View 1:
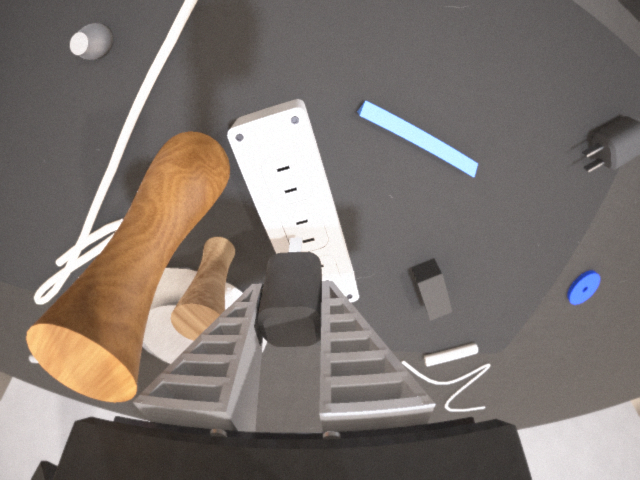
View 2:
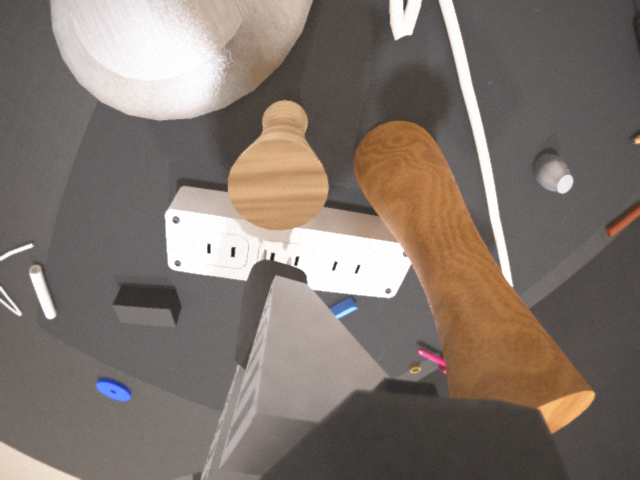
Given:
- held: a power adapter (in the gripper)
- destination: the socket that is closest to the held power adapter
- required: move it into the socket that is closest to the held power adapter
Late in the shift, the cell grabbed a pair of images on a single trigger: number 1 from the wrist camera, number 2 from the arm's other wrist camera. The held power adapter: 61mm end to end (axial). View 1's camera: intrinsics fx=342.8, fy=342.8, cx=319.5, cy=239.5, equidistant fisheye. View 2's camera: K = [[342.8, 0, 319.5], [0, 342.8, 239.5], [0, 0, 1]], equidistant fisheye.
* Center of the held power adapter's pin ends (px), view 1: [297, 247]
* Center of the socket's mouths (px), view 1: [305, 231]
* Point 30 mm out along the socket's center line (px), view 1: [306, 264]
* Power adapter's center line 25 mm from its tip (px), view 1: [295, 277]
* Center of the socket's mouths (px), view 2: [284, 259]
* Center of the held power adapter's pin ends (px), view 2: [276, 257]
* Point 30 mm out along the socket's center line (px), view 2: [283, 302]
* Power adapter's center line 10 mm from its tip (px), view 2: [275, 270]
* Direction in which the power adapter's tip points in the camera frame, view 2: [-0.08, -0.56, 0.83]
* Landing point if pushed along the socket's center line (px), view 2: [276, 249]
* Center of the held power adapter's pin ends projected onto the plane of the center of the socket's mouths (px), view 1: [297, 241]

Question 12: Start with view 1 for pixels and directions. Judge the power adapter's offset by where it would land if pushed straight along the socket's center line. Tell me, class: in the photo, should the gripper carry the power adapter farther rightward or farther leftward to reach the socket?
It should carry it farther rightward.

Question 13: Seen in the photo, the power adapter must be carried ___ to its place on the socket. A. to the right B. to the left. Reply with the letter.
A

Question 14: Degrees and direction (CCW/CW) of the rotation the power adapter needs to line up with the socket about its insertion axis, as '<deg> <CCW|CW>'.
11 CCW

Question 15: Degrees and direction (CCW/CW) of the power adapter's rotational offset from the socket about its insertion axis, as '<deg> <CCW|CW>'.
11 CW

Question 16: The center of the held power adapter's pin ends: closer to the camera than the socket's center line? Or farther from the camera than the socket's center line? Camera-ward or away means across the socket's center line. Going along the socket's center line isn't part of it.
Farther

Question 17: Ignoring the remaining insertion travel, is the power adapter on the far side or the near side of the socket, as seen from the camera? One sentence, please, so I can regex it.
It is on the far side.

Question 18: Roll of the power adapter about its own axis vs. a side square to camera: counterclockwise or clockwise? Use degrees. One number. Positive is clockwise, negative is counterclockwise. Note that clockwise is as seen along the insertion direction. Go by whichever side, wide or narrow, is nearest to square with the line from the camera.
-11

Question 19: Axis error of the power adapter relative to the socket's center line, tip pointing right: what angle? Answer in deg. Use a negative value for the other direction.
3

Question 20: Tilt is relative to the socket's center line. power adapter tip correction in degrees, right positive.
-3

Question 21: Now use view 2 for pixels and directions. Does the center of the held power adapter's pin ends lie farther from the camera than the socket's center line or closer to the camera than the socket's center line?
Closer

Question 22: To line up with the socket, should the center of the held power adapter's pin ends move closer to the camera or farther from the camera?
Farther
